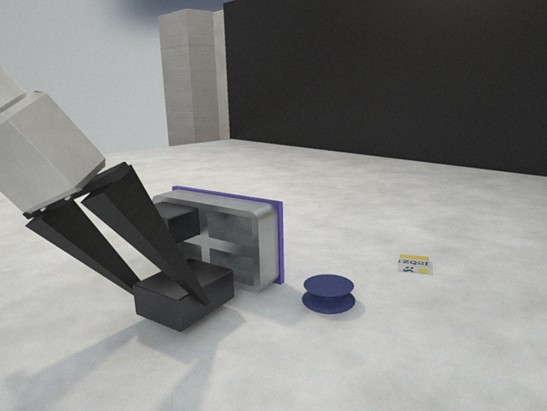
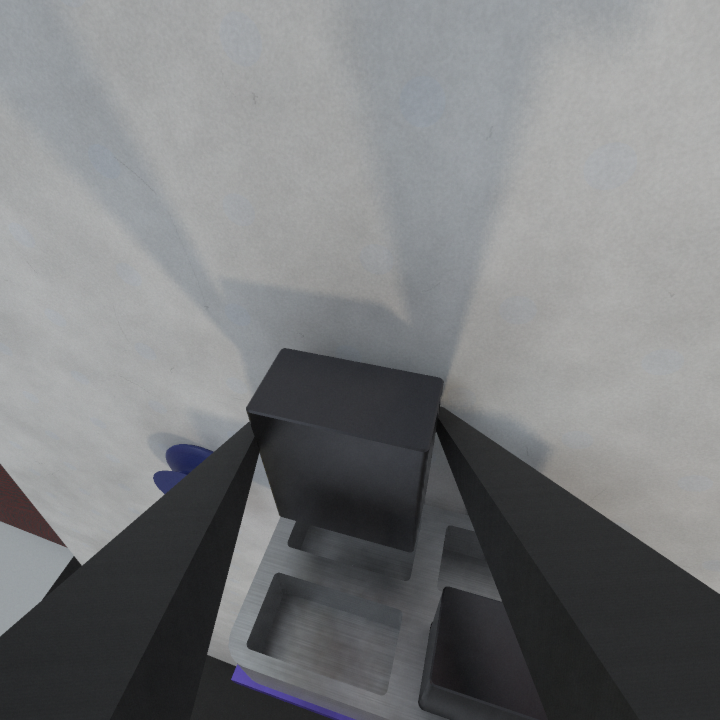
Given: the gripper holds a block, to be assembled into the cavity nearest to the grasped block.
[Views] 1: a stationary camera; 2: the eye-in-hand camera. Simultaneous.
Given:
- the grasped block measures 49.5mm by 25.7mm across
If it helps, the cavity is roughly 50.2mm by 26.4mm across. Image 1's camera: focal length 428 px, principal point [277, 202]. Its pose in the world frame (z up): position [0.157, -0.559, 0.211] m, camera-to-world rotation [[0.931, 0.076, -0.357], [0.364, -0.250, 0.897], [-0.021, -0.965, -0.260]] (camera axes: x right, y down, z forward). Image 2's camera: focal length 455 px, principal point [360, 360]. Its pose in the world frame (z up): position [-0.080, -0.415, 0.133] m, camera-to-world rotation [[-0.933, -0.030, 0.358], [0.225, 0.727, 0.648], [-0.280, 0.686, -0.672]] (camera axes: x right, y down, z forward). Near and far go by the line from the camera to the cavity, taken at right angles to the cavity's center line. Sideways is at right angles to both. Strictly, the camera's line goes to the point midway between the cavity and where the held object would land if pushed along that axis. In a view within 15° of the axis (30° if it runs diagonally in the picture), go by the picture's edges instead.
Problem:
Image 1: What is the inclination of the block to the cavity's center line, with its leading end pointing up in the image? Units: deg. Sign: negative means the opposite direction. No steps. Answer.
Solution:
0
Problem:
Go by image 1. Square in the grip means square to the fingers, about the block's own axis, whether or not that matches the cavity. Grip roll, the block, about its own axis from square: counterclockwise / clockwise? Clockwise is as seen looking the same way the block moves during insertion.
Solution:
clockwise
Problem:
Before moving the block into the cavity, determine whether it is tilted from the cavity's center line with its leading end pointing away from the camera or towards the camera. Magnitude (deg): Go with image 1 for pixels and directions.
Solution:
0°
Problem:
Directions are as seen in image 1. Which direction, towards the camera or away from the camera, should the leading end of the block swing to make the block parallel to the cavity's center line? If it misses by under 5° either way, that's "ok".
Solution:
ok
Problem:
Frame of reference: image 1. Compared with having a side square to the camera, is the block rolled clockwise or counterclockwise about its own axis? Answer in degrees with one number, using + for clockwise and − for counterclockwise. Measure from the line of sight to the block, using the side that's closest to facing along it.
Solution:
34
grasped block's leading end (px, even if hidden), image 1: [211, 277]
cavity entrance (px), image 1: [231, 266]
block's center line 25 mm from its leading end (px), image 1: [190, 288]
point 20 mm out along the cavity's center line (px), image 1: [216, 274]
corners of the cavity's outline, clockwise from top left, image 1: [209, 247], [252, 258], [254, 286], [211, 274]
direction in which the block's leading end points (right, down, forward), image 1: [0.55, -0.23, 0.80]
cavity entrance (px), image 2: [355, 531]
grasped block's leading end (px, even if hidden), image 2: [353, 501]
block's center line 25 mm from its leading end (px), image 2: [351, 464]
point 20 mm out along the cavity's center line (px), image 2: [354, 508]
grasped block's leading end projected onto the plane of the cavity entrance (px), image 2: [355, 532]
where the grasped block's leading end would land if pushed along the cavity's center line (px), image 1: [230, 266]
